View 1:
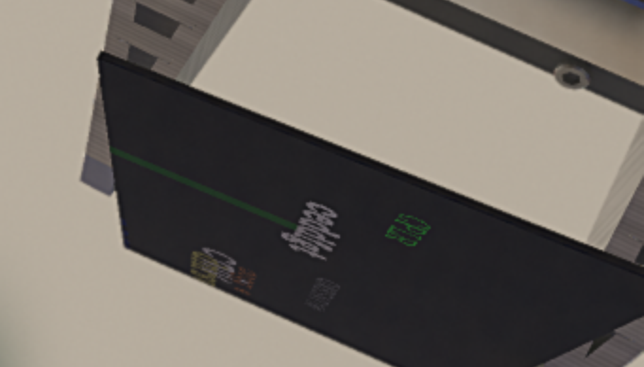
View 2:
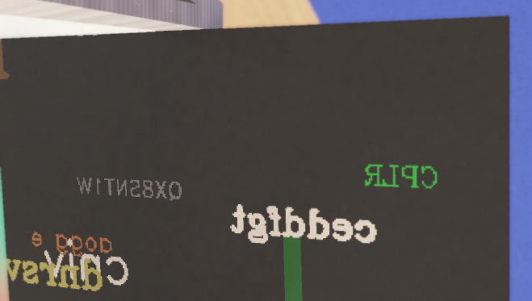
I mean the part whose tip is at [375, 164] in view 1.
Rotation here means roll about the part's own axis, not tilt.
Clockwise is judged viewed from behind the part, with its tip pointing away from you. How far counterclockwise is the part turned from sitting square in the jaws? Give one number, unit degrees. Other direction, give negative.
-4.3

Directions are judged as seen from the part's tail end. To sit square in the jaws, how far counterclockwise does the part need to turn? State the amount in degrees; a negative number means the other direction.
4.3

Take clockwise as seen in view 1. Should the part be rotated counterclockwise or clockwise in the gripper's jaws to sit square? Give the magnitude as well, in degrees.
4.3° clockwise
